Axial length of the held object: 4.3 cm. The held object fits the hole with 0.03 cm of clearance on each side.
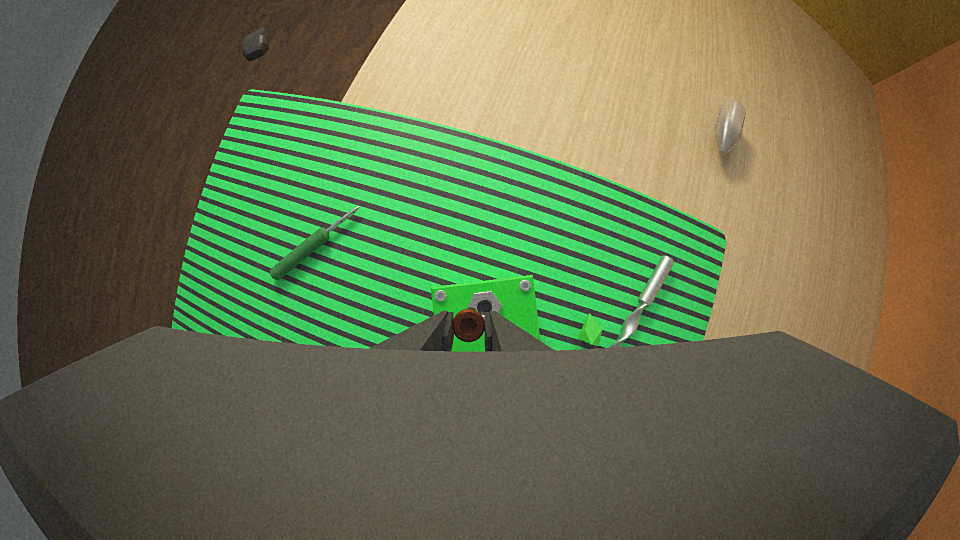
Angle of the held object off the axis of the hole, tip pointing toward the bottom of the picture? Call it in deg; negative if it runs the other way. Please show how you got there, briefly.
Tip at (470, 315)
30 mm back along its center line: (469, 322)
If it were straight, that would be at (469, 322)
The difference has a component of 0.1 px toward the top of the picture
At about 2.43 px/mm, that's 0.1 / 2.43 = 0.0 mm
Its tail end leans asin(0.0 / 30) = 0° that way
=> 0
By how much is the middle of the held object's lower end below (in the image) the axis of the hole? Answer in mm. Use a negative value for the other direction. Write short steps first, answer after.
Tip at (470, 315), hole at (484, 307)
Gap along the axis ≈ 20.7 mm
Pushed straight in, it lands at (471, 311)
Its miss has a component of 3.9 px toward the bottom of the picture
Scale that way ≈ 1.8 px/mm
Offset = 3.9 / 1.8 = 2.2 mm
=> 2.2
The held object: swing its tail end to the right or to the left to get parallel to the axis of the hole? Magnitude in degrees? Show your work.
Tip at (470, 315)
30 mm back along its center line: (469, 322)
If it were straight, that would be at (469, 322)
The difference has a component of 0.2 px to the right
At about 2.46 px/mm, that's 0.2 / 2.46 = 0.1 mm
Its tail end leans asin(0.1 / 30) = 0° that way
=> 0°
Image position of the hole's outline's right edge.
(492, 307)
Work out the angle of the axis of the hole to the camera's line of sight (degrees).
5°
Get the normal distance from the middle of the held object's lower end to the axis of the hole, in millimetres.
7.8 mm
